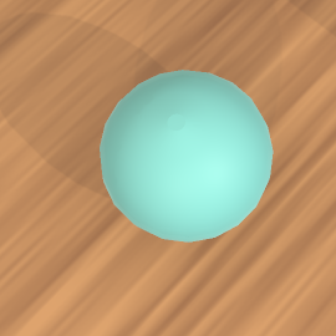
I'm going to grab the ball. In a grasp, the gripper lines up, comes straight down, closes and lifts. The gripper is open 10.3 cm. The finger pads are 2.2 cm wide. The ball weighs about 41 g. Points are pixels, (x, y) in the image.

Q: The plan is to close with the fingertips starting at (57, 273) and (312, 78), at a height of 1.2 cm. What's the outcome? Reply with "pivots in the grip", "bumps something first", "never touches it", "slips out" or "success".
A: success
